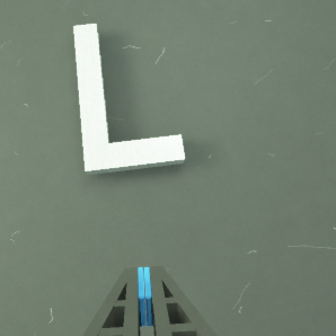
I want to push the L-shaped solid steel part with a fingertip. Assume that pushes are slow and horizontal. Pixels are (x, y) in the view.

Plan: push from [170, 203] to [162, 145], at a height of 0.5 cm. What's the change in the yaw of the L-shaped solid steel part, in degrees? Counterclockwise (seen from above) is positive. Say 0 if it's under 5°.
9

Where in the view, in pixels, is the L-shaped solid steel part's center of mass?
[108, 113]

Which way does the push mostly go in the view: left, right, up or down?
up
